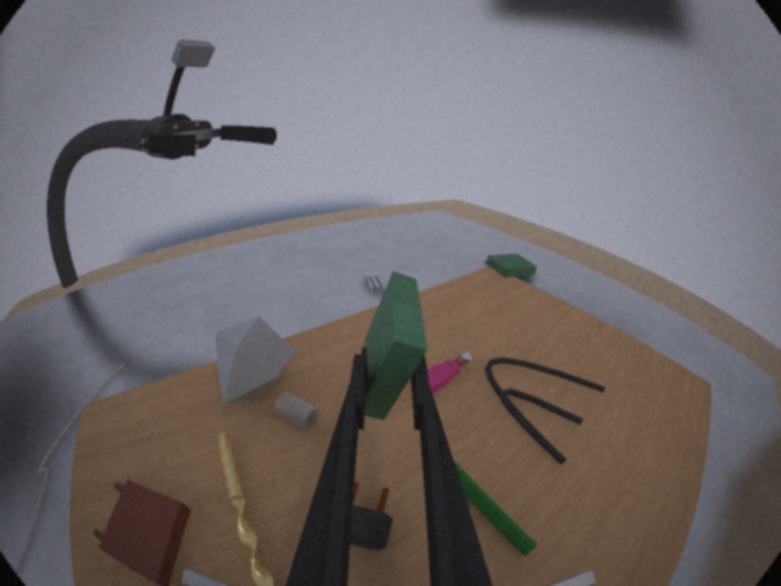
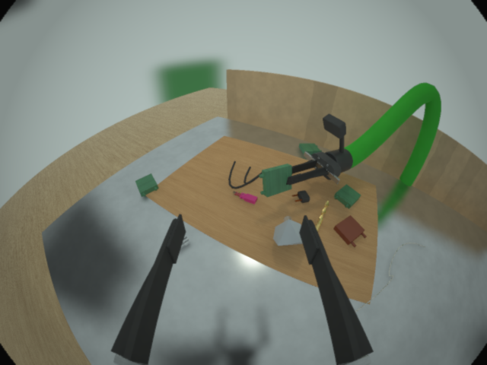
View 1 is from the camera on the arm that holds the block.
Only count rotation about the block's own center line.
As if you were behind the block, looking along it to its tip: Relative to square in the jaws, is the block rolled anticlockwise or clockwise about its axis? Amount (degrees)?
Clockwise, 20°
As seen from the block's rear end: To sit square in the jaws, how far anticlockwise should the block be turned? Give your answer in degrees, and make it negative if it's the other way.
20
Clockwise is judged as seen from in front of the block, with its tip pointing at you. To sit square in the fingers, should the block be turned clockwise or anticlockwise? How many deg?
Clockwise, 20°
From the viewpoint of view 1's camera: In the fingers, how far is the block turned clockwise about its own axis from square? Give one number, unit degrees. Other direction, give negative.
20
